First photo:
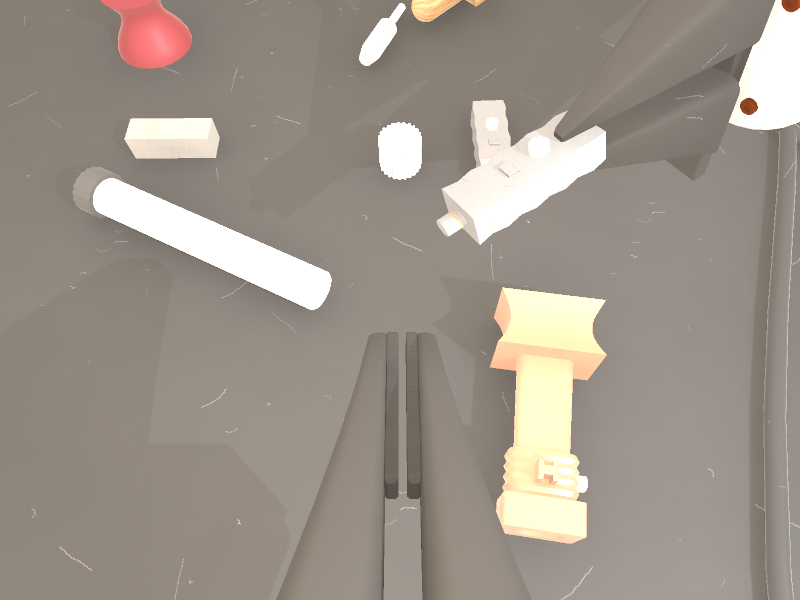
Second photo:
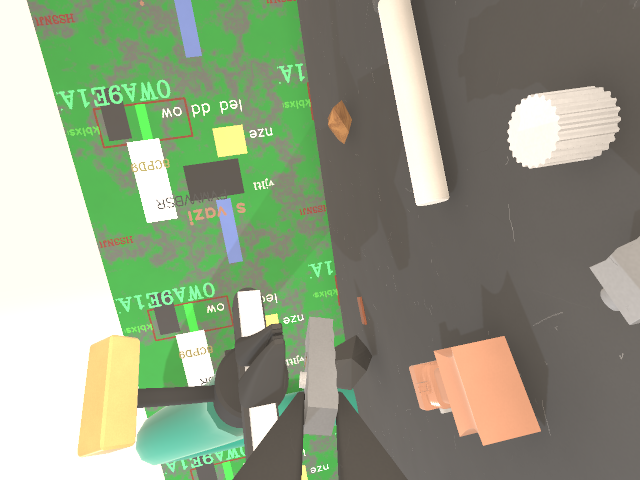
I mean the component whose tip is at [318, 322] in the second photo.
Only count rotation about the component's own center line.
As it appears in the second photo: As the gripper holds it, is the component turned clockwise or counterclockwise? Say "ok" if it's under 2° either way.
Clockwise
